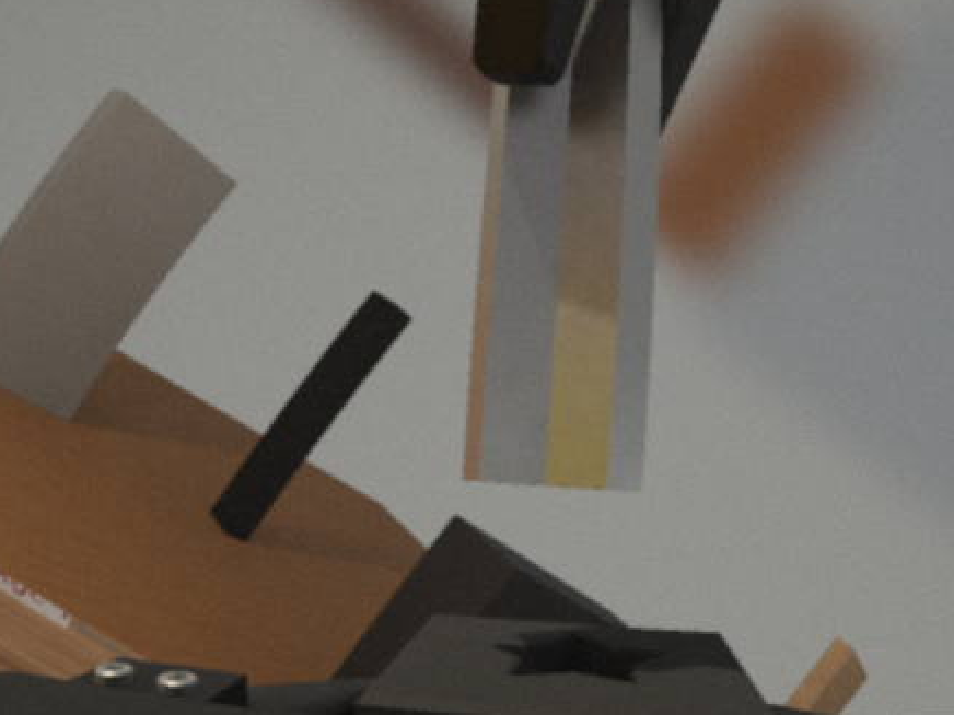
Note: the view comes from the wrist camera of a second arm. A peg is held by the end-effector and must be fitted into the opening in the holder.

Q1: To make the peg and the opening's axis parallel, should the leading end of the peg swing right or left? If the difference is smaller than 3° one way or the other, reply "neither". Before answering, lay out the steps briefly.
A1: Leading end at [549, 486]
50 mm back along its center line: [569, 177]
If it were straight, that would be at [565, 170]
The difference has a component of 3.3 px right
At about 6.31 px/mm, that's 3.3 / 6.31 = 0.5 mm
Its rear end leans asin(0.5 / 50) = 1° that way, so its leading end points left
Final answer: neither

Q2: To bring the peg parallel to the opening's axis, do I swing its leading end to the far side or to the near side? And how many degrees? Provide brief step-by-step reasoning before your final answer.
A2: Leading end at [549, 486]
50 mm back along its center line: [569, 177]
If it were straight, that would be at [565, 170]
The difference has a component of 6.1 px to the far side
At about 2.0 px/mm, that's 6.1 / 2.0 = 3.0 mm
Its rear end leans asin(3.0 / 50) = 3° that way, so its leading end points to the near side
Final answer: 3° to the far side

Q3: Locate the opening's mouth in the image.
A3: [575, 655]

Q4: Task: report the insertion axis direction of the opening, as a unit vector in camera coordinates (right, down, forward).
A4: [-0.05, 0.99, 0.12]

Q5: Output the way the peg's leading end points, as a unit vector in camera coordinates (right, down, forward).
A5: [-0.07, 1.00, 0.06]

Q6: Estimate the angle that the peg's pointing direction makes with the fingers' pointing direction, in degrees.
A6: 15

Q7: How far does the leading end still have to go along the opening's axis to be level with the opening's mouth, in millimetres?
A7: 26.2 mm

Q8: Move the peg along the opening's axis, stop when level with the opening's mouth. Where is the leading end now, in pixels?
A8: [539, 651]
